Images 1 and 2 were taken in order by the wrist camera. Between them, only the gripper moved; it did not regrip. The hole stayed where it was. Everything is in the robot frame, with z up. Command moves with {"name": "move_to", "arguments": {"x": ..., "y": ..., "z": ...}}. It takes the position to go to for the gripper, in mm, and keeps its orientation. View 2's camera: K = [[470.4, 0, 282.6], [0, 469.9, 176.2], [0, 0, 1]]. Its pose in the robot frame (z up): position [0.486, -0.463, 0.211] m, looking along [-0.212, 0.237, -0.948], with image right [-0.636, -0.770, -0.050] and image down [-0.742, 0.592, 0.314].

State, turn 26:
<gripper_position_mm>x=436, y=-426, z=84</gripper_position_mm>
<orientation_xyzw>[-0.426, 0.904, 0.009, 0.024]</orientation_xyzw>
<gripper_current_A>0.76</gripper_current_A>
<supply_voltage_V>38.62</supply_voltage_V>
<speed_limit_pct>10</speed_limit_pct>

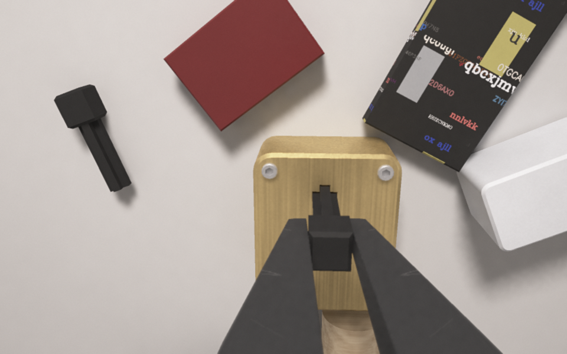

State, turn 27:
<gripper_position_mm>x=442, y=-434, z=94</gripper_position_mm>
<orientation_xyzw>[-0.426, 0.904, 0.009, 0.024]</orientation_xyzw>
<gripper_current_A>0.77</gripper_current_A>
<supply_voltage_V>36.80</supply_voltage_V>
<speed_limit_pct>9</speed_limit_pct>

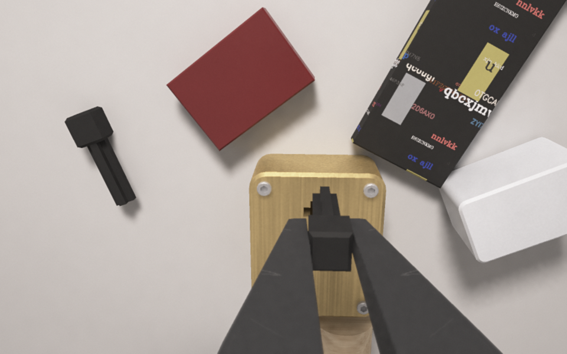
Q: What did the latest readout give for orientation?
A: [-0.426, 0.904, 0.009, 0.024]
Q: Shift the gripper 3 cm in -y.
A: {"name": "move_to", "arguments": {"x": 442, "y": -464, "z": 94}}
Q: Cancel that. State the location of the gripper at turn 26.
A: x=436, y=-426, z=84
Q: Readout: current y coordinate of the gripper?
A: -434 mm
